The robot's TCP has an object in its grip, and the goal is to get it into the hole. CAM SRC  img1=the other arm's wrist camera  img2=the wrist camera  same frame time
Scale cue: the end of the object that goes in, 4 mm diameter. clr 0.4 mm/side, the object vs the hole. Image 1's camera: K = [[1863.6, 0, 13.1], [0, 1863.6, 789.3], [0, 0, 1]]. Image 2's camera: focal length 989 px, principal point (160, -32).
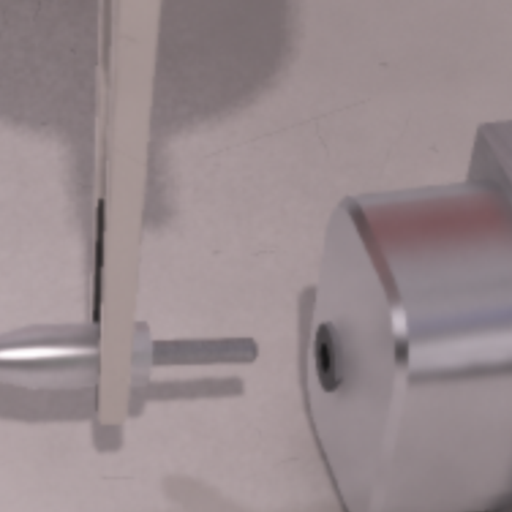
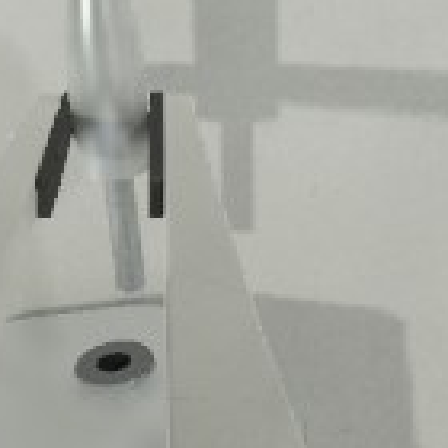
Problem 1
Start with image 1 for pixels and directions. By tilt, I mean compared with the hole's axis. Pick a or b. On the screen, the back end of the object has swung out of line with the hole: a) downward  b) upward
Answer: b
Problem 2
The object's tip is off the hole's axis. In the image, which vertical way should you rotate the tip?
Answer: Up
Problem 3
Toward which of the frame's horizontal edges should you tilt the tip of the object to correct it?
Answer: Toward the top edge
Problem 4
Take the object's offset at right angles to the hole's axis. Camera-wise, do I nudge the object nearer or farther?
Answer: nearer
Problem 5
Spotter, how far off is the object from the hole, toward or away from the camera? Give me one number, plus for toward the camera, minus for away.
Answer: -3 mm
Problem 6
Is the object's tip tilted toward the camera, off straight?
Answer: No.
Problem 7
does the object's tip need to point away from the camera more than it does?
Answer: no
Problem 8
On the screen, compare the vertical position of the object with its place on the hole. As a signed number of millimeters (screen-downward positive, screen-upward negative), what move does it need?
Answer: +3 mm
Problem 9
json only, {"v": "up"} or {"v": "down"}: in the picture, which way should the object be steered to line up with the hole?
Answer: {"v": "down"}
